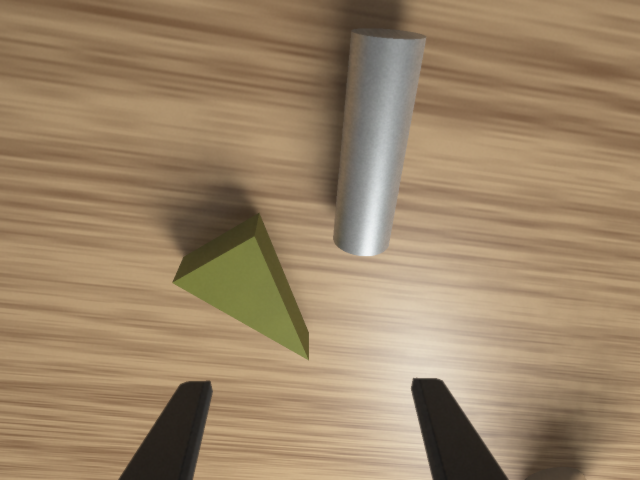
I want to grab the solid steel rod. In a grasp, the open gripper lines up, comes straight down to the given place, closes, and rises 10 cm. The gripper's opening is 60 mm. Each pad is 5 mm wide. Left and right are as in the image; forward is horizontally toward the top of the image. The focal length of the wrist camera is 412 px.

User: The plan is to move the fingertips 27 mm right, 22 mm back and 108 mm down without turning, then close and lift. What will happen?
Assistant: It slips out as the fingers close.
